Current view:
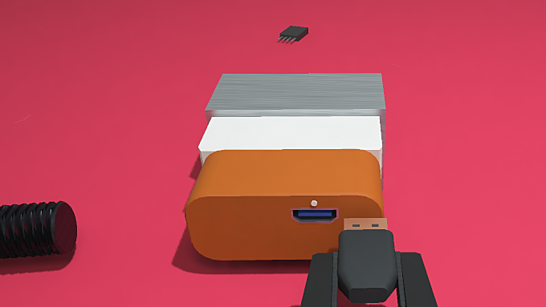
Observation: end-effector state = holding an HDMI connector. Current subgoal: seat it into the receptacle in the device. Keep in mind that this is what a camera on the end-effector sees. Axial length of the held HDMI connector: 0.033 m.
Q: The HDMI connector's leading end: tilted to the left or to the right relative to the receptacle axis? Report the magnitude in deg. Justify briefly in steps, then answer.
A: Leading end at [365, 223]
30 mm back along its center line: [367, 286]
If it were straight, that would be at [367, 286]
The difference has a component of 0.0 px to the right
At about 3.49 px/mm, that's 0.0 / 3.49 = 0.0 mm
Its rear end leans asin(0.0 / 30) = 0° that way
Answer: 0°
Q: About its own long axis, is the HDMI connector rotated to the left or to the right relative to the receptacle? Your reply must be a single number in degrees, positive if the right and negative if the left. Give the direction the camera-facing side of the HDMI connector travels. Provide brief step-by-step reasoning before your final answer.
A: Across its leading end, its midline runs from [344, 223] to [386, 222]
Matched to the receptacle, that would run from [344, 223] to [386, 222]
So it's rolled about 0°
Answer: 0
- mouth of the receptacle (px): [314, 215]
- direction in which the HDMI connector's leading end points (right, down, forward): [-0.02, -0.59, 0.81]
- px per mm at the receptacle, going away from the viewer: 2.4
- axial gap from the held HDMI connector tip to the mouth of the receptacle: 4.0 mm
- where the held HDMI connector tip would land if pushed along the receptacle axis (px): [365, 215]
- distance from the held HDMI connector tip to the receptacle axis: 16.9 mm
